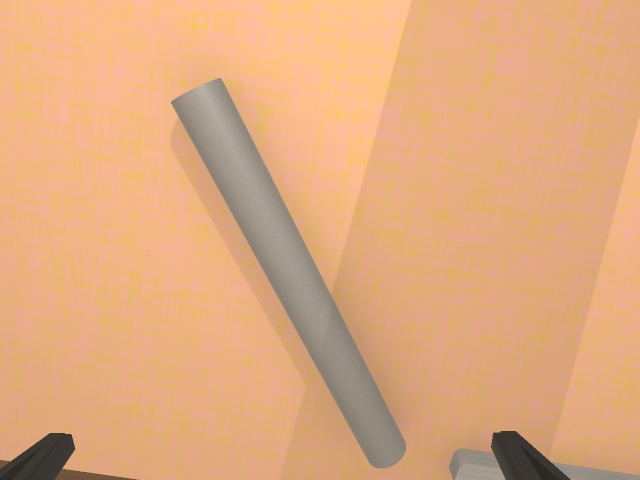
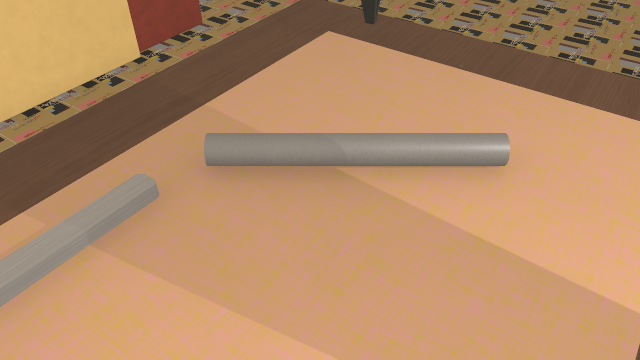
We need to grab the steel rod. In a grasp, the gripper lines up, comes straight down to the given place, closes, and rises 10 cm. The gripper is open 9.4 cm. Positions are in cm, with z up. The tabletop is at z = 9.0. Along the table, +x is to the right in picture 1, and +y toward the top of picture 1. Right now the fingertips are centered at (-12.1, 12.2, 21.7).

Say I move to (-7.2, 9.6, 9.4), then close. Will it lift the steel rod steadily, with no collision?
No.

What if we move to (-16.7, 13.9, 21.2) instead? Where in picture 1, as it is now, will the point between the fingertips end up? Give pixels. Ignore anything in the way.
(74, 364)

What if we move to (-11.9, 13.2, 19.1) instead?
(298, 338)

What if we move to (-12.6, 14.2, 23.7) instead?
(241, 436)

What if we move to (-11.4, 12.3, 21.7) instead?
(310, 438)
